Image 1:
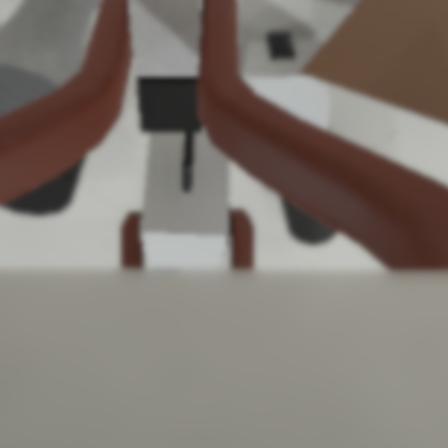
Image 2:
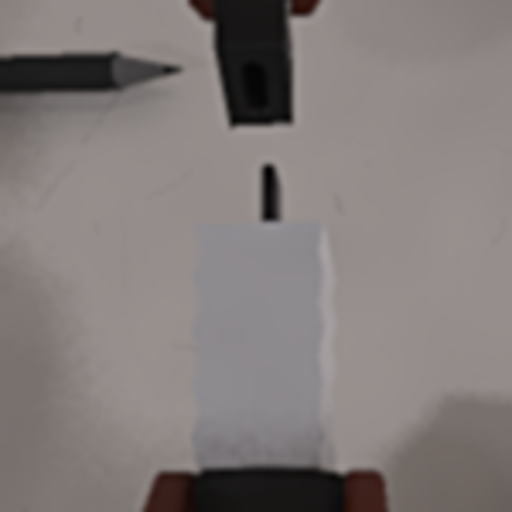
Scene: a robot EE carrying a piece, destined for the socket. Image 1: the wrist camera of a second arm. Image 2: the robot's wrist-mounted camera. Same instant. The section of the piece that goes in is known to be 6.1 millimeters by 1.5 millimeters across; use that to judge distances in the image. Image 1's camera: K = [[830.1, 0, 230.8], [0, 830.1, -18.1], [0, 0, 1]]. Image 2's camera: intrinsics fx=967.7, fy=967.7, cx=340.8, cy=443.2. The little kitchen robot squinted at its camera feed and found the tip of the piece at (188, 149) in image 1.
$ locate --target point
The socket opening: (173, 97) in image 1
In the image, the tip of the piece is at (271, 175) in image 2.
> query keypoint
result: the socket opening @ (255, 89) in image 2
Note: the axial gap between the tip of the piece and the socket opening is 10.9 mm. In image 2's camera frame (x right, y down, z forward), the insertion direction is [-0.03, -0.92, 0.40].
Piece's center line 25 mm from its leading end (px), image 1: (187, 208)
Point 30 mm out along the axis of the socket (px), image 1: (179, 232)
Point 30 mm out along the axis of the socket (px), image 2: (253, 343)
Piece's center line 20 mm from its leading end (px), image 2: (270, 373)
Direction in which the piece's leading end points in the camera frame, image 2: [-0.01, -0.99, 0.14]
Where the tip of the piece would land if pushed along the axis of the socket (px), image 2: (271, 90)
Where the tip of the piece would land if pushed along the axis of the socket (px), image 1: (186, 94)

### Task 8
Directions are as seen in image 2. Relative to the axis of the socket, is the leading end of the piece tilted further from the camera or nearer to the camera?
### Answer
Nearer

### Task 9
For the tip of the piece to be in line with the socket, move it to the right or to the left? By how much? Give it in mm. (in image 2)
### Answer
1.6 mm left

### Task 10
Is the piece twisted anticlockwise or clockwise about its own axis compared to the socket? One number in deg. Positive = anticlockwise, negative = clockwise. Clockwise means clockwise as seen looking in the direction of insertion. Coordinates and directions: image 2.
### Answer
2

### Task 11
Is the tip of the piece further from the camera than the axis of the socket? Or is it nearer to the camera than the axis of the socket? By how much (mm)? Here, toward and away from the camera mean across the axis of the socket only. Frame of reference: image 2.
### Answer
0.2 mm further
